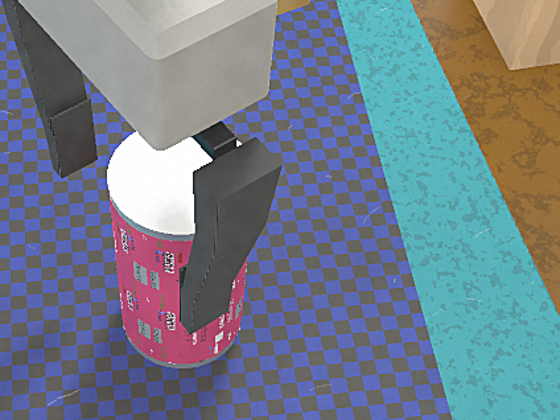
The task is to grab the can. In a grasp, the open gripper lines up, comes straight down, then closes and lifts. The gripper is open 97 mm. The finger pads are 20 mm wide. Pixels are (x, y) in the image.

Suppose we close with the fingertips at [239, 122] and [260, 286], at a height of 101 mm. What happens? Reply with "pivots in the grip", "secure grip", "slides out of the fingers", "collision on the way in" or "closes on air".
slides out of the fingers
